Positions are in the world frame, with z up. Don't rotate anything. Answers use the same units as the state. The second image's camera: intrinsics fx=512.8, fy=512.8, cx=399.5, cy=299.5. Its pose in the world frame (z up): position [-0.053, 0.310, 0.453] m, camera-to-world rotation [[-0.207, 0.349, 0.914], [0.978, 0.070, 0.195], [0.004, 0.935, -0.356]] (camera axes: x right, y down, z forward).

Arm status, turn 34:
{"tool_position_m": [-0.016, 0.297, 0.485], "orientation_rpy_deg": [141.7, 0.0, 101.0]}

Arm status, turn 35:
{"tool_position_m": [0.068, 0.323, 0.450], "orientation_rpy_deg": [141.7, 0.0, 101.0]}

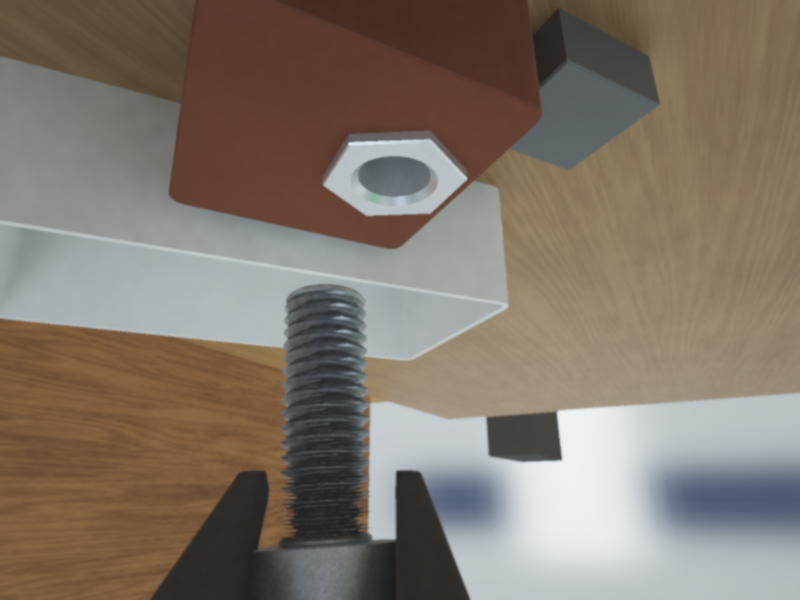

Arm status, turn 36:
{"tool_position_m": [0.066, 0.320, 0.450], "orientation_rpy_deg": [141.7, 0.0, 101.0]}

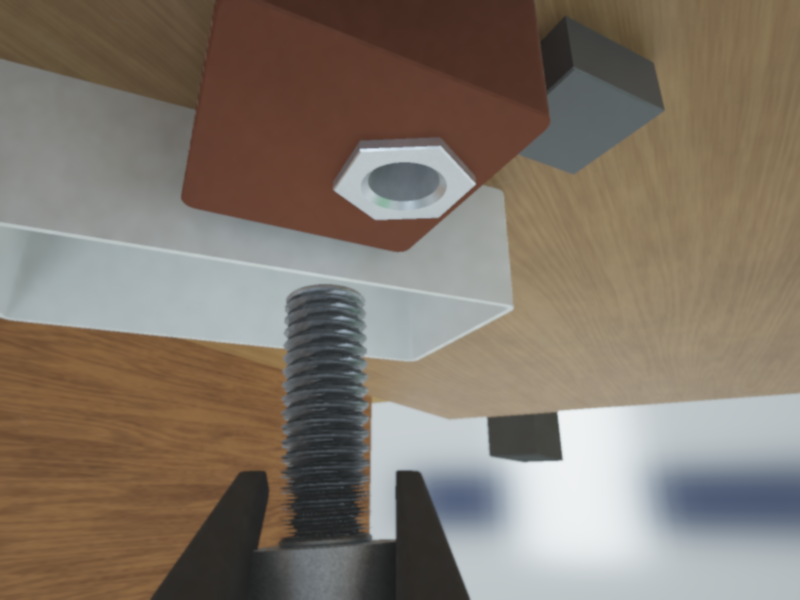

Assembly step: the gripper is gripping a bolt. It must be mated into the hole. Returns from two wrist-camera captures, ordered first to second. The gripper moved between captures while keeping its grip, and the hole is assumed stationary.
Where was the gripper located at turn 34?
[-0.016, 0.297, 0.485]
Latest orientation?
[141.7, 0.0, 101.0]
